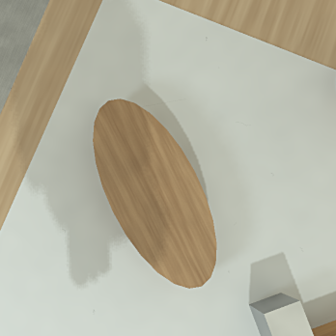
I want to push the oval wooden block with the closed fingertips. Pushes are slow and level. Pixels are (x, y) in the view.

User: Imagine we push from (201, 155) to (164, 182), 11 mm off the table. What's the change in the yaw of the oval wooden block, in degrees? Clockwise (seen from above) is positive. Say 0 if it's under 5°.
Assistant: 0
